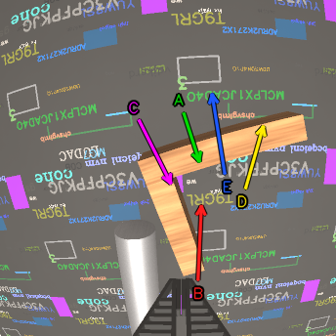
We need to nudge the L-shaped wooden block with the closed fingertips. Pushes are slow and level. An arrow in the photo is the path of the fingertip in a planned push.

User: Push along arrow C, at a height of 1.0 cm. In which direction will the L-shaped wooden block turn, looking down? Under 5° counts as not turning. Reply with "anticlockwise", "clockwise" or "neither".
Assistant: anticlockwise
